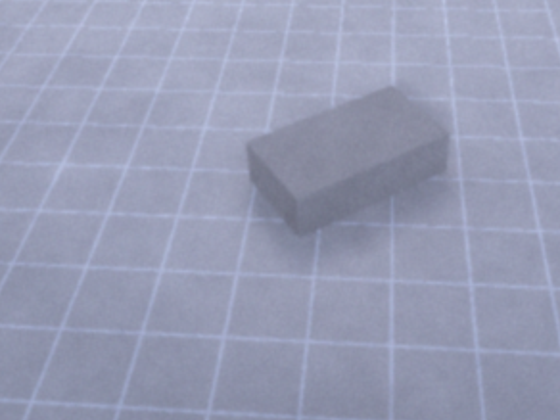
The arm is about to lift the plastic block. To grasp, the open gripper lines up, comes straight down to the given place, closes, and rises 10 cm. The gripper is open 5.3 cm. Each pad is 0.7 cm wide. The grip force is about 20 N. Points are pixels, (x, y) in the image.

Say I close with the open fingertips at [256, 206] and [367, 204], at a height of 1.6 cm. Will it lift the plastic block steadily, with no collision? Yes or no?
No
